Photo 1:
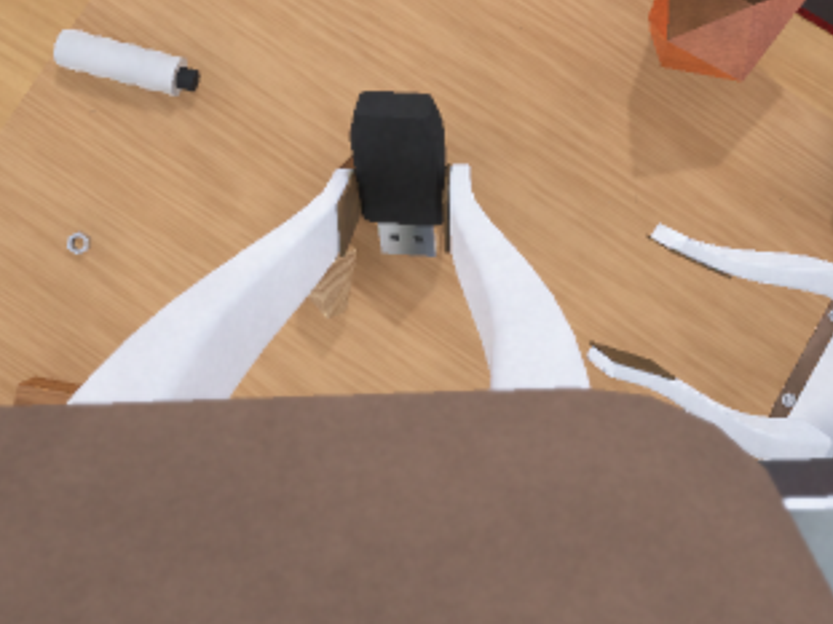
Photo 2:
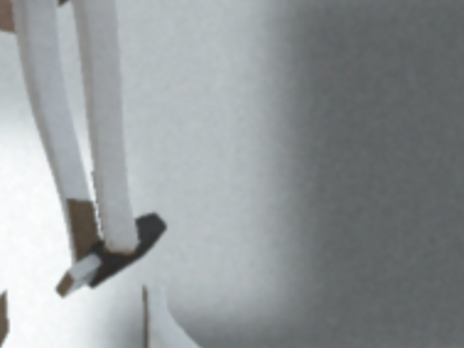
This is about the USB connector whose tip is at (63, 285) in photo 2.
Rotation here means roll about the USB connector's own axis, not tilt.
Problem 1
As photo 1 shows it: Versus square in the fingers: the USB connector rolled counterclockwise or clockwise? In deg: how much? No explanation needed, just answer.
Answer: Clockwise, 8°
